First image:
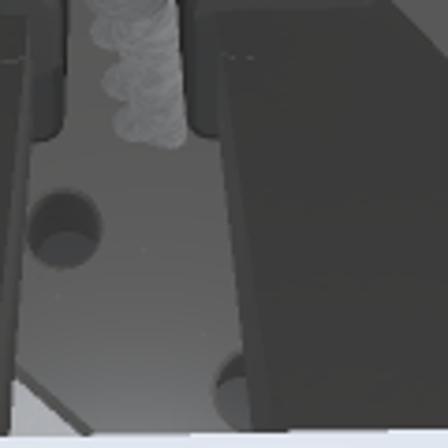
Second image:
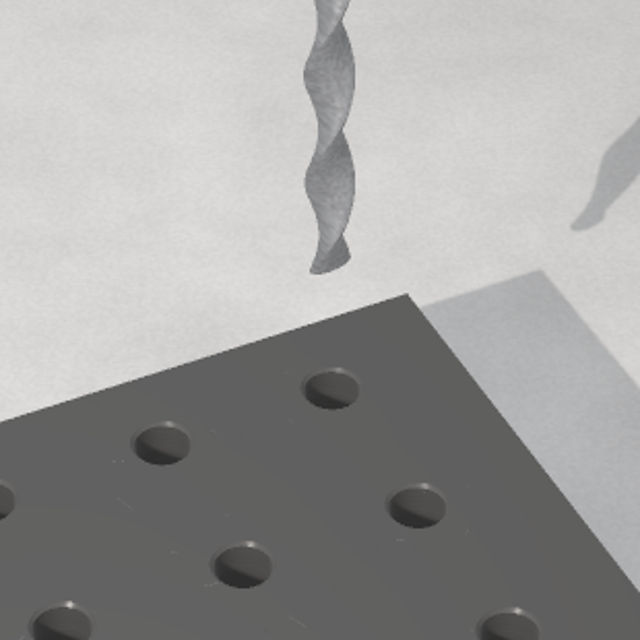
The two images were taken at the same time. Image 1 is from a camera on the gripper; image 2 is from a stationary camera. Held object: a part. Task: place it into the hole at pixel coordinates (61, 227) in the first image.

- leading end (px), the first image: [151, 126]
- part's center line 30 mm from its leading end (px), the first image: [137, 40]
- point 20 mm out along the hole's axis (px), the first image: [53, 185]
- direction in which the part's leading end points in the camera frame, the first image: [0.05, 0.34, 0.94]
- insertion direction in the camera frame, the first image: [0.01, 0.38, 0.93]
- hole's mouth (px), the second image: [332, 388]
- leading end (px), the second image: [330, 263]
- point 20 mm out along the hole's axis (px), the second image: [334, 270]
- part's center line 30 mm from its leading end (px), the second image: [329, 59]
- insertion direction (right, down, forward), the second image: [-0.01, 0.77, 0.64]
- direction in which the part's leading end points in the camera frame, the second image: [0.01, 0.80, 0.60]
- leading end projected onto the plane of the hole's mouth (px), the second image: [327, 436]
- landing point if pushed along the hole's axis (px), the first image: [148, 195]
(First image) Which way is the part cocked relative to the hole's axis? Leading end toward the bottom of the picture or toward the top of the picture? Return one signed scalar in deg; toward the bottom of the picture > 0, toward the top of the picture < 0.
-2
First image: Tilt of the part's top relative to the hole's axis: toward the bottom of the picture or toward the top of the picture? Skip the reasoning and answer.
down
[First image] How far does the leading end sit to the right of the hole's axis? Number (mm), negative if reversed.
8.6
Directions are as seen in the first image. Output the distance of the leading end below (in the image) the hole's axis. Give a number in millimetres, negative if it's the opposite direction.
-3.1
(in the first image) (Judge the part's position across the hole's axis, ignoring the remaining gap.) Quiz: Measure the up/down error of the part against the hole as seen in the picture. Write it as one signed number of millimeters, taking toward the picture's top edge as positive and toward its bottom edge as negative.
+3.1 mm
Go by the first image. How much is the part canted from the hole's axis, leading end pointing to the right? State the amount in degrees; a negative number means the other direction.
2
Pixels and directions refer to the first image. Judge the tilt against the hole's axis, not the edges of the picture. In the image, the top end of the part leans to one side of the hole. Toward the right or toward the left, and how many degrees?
Toward the left, 2°
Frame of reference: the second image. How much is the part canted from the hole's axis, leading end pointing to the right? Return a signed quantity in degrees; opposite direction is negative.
1
